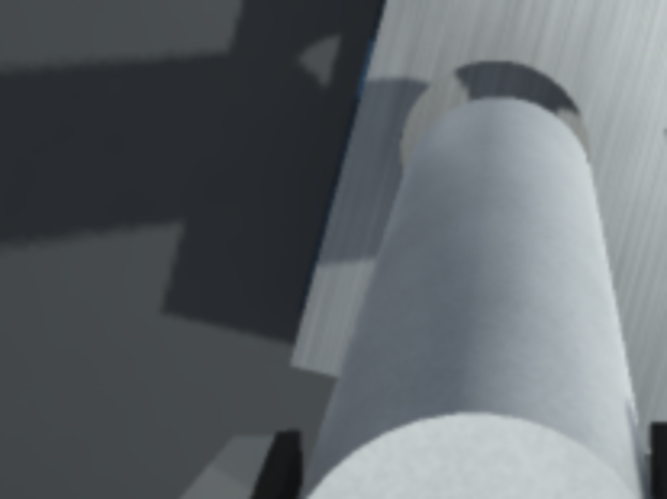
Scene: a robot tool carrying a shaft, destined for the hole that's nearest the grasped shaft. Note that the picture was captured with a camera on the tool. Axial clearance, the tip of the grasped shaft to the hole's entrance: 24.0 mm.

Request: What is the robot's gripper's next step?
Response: It's lined up and straight, so slide it straight in.
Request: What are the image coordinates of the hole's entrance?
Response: [494, 154]
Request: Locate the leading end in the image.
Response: [498, 191]
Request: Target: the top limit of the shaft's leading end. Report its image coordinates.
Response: [497, 97]
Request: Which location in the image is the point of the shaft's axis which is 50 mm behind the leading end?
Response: [491, 298]
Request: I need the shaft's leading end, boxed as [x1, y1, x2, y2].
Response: [403, 98, 592, 284]
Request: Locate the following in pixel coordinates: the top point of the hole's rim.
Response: [494, 60]
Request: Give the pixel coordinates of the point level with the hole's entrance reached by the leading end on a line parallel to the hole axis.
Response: [500, 155]
